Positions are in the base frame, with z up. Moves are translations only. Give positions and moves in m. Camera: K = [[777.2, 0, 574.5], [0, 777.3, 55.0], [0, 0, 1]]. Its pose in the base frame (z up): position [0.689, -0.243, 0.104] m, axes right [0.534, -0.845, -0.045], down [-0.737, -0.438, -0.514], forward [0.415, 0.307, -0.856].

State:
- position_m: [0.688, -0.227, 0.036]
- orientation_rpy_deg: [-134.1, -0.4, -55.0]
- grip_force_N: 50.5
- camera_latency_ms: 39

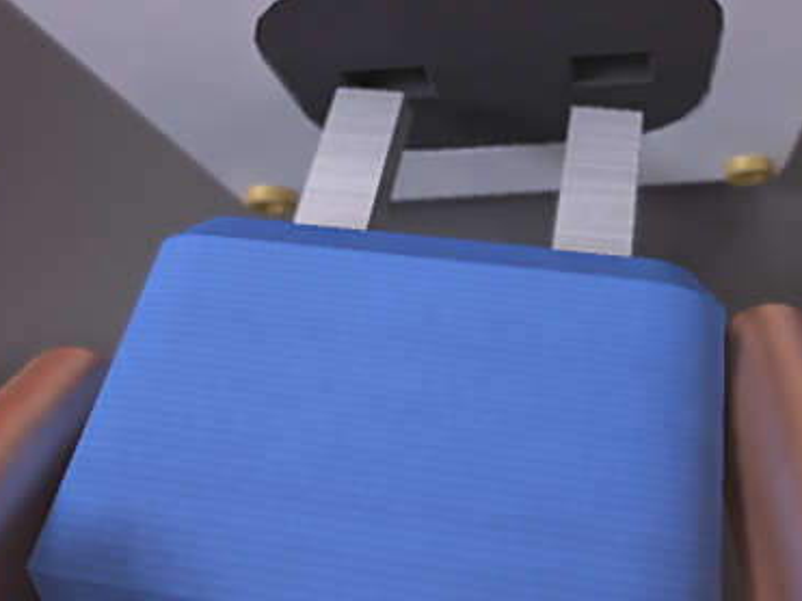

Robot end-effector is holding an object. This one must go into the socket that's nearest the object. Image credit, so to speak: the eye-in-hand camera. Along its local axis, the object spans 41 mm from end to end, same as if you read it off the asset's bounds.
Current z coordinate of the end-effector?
0.036 m
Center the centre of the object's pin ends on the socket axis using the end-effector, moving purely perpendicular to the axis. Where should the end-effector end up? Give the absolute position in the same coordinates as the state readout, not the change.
[0.688, -0.228, 0.034]
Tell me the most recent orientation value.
[-134.1, -0.4, -55.0]
